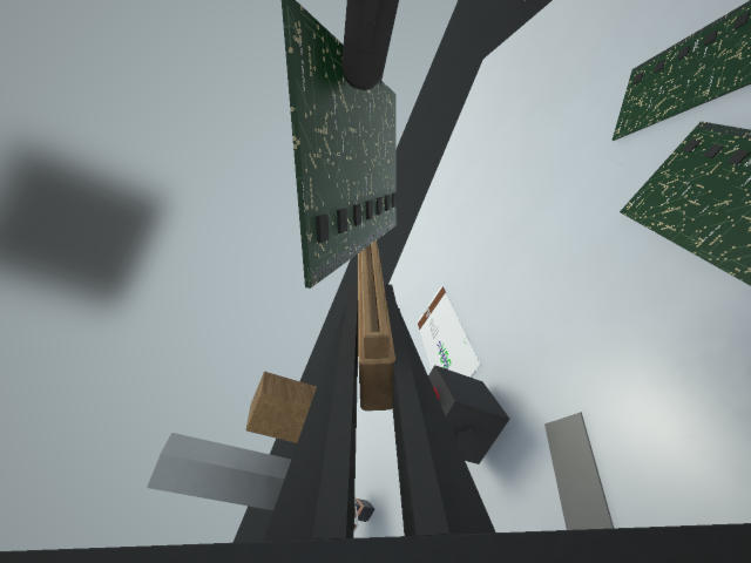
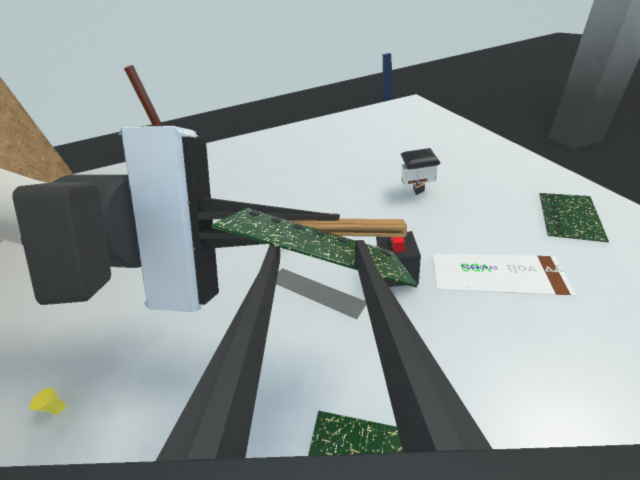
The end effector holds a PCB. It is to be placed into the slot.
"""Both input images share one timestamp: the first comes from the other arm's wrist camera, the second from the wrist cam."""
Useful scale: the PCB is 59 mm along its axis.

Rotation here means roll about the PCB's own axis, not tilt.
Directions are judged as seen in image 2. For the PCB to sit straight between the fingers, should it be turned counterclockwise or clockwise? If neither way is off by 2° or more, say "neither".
Counterclockwise

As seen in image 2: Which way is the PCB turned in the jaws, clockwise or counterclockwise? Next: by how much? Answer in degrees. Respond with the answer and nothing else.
17.6° clockwise

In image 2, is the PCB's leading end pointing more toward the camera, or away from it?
Away

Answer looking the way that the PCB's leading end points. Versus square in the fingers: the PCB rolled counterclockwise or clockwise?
Clockwise
